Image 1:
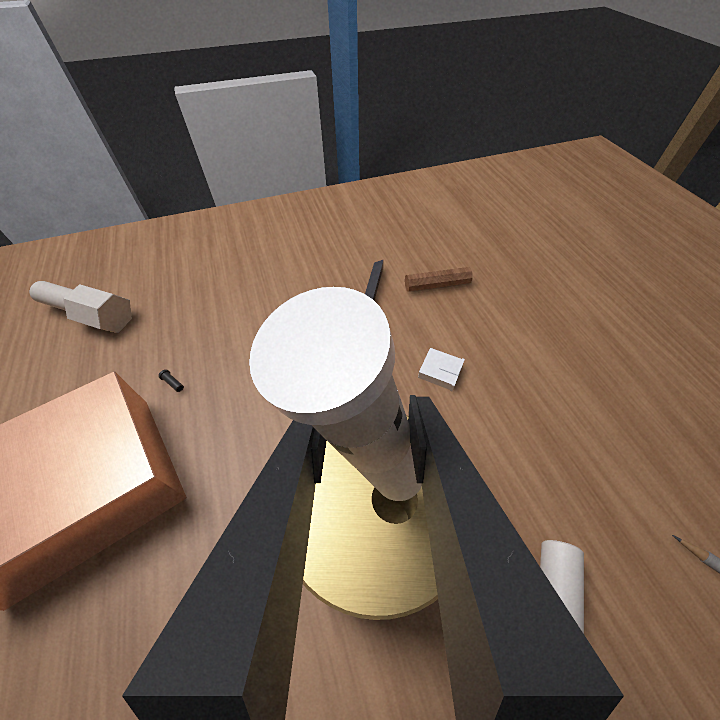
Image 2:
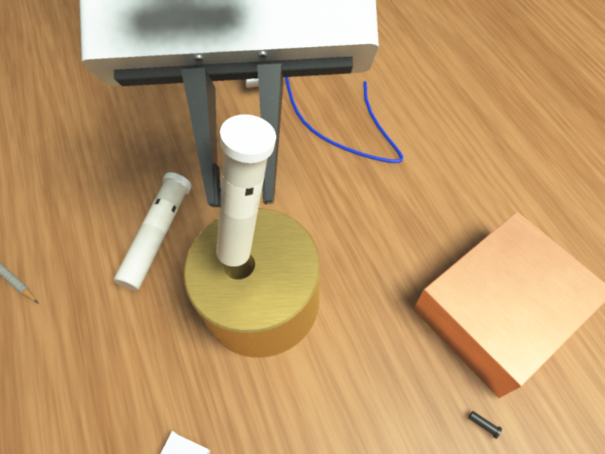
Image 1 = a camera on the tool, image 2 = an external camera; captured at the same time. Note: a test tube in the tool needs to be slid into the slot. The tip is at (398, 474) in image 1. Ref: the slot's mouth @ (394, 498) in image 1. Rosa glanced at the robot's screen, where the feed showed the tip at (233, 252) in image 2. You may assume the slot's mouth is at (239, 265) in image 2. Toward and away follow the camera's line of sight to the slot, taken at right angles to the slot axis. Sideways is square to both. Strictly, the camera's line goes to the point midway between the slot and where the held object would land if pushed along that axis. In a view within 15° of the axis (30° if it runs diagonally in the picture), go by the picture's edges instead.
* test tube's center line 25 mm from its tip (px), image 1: (389, 460)
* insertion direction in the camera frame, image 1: [0.00, 0.58, 0.82]
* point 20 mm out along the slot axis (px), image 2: (235, 252)
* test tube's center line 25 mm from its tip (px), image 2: (235, 231)
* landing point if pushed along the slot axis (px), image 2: (238, 269)
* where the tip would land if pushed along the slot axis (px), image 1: (394, 491)

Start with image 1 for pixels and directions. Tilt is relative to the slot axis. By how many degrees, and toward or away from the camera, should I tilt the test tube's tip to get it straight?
9 degrees, toward the camera.

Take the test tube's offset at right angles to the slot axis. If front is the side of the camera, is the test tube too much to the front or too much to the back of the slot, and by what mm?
Too much to the back, 3.3 mm.
